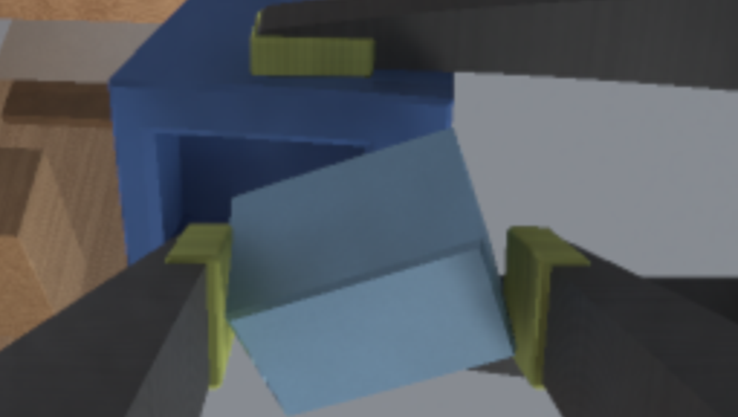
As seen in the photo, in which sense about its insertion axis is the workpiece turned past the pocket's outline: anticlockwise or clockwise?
anticlockwise
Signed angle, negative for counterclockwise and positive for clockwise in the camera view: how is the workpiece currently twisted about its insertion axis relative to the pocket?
-21°
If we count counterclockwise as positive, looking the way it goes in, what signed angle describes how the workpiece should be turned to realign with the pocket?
-21°
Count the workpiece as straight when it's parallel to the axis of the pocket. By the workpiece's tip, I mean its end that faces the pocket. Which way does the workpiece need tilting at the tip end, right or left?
Right
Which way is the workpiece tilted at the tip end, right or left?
Left
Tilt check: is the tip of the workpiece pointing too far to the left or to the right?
left
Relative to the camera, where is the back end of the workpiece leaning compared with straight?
Away from the camera
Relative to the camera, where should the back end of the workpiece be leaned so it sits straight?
Toward the camera
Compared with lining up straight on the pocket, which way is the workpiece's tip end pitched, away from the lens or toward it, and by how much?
Toward the lens, 5°
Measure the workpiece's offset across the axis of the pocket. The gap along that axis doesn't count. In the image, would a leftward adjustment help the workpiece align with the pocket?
Yes
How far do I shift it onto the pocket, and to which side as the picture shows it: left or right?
19 mm to the left
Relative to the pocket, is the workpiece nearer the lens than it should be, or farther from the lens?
Nearer
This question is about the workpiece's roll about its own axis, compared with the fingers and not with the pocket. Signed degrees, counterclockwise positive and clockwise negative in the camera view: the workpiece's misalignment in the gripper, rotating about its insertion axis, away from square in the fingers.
21°
